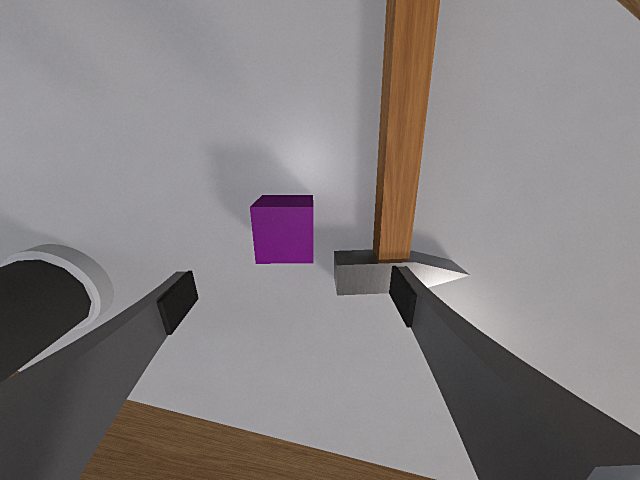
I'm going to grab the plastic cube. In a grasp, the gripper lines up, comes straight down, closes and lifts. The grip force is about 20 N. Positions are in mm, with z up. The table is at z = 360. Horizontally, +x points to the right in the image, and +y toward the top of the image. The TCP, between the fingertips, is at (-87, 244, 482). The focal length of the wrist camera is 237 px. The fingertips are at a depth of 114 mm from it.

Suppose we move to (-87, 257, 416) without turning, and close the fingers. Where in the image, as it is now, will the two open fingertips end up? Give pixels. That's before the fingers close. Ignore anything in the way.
(234, 220) and (363, 217)

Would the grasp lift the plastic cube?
No
